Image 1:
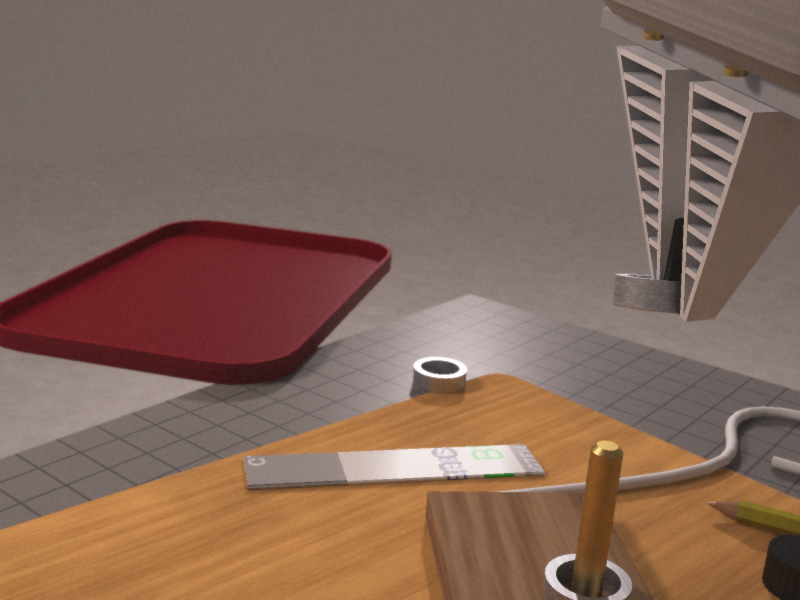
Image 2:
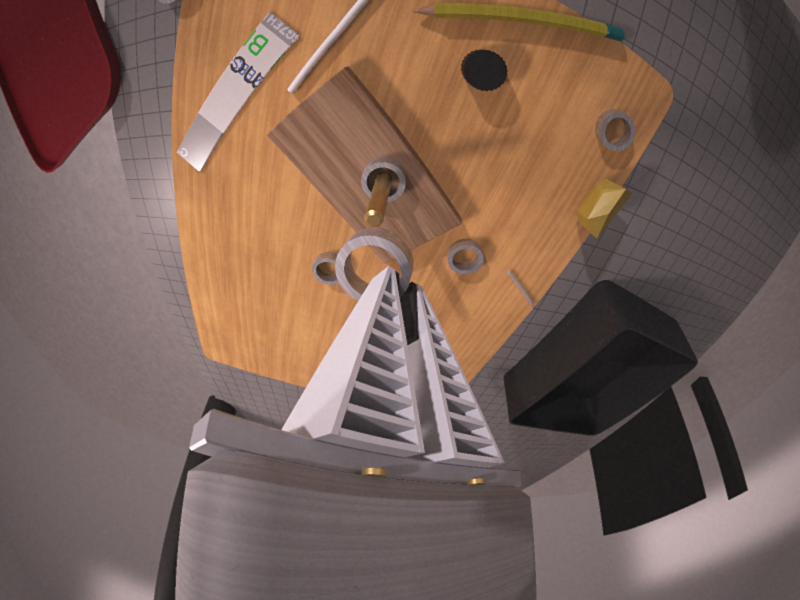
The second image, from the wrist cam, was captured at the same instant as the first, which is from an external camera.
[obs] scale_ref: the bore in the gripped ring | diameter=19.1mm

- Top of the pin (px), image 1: [607, 445]
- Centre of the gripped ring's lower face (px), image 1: [660, 308]
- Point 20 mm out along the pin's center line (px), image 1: [617, 379]
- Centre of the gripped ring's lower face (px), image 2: [377, 261]
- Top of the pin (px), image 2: [373, 220]
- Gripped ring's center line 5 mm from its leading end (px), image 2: [374, 268]
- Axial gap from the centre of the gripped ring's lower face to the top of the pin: 40 mm
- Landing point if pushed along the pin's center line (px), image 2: [387, 207]
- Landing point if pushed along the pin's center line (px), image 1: [638, 443]
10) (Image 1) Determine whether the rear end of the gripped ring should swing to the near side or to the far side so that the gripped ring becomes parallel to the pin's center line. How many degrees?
13 degrees to the near side
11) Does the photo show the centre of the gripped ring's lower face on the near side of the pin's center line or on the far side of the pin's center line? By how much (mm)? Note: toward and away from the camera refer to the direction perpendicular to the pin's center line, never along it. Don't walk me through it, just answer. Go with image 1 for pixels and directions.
5 mm to the far side
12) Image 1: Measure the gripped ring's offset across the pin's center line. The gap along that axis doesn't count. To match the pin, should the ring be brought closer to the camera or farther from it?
Closer
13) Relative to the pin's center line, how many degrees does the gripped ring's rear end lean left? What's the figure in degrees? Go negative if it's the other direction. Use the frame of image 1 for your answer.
3
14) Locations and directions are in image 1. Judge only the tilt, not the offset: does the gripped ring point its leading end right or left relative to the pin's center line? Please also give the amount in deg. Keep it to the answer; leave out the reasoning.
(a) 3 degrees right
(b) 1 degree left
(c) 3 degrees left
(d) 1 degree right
a
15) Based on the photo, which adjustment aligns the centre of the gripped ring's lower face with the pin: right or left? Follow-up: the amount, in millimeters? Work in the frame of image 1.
8 mm left
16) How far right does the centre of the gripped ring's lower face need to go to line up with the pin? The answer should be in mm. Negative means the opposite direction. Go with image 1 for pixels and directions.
-8
